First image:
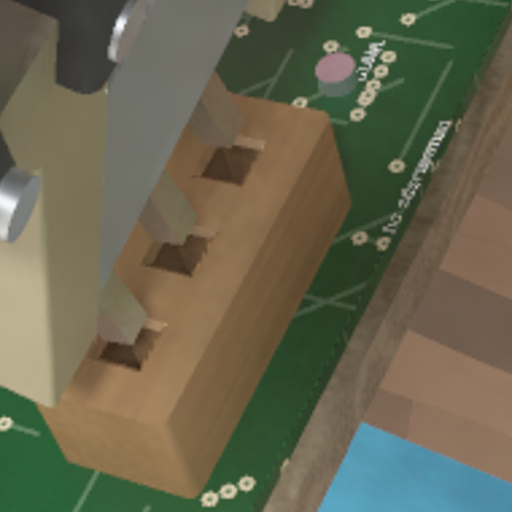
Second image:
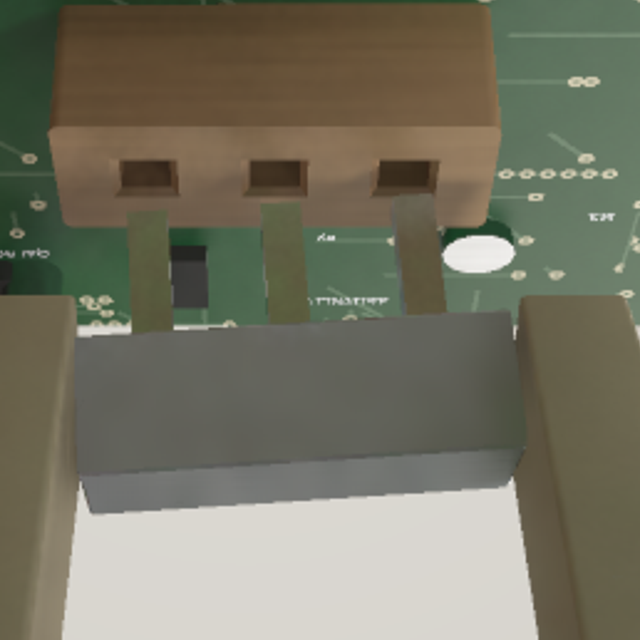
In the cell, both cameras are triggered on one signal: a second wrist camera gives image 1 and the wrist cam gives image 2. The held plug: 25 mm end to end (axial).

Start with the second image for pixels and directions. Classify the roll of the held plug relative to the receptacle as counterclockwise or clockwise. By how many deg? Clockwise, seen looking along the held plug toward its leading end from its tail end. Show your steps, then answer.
Across its leading end, its midline runs from (128, 220) to (431, 201)
Matched to the receptacle, that would run from (128, 220) to (431, 201)
So it's rolled about 0°
So: 0 degrees

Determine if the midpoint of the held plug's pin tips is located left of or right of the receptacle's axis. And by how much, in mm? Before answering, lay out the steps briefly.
Leading end at (279, 210), receptacle at (274, 178)
Gap along the axis ≈ 4.1 mm
Pushed straight in, it lands at (279, 173)
Its miss has a component of 5.3 px right
Scale that way ≈ 10.82 px/mm
Offset = 5.3 / 10.82 = 0.5 mm
So: 0.5 mm right

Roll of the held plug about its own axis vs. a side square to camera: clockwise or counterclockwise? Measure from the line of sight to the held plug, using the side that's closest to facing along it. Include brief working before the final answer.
Across its leading end, its midline runs from (128, 220) to (431, 201)
Square to the camera, that would run from (128, 222) to (431, 198)
So it's rolled about 3° clockwise
So: clockwise

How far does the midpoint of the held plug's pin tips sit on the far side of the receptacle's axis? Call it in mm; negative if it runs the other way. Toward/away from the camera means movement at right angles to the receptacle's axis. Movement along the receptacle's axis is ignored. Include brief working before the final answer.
The second image: leading end at (279, 210), receptacle at (274, 178)
The first image: leading end at (175, 228), receptacle at (179, 247)
Let g be the gap along the axis, d the offset away from the second image's camera, and s the offset to the right in the second image
s ≈ 0.5 mm
In the second image it looks 2.9 mm out along the axis: 0.82 g + 0.57 d = 2.9
In the first image it looks 0.3 mm across the axis (right is positive): -0.74 d - 0.68 s = 0.3
Solving: g = 4.1 mm, d = -0.9 mm
So: -0.9

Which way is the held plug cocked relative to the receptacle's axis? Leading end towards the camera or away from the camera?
towards
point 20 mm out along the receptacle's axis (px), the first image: (128, 118)
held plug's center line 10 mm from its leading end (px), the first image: (132, 167)
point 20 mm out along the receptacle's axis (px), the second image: (275, 370)
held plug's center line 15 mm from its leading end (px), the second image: (292, 367)
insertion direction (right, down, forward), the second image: [0.01, -0.82, 0.57]
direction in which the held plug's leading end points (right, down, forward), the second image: [-0.07, -0.90, 0.43]
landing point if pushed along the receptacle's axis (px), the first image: (185, 253)

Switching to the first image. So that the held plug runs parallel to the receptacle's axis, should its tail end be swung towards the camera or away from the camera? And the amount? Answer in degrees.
4 degrees towards

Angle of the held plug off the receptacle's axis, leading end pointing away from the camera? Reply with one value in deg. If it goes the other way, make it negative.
-4
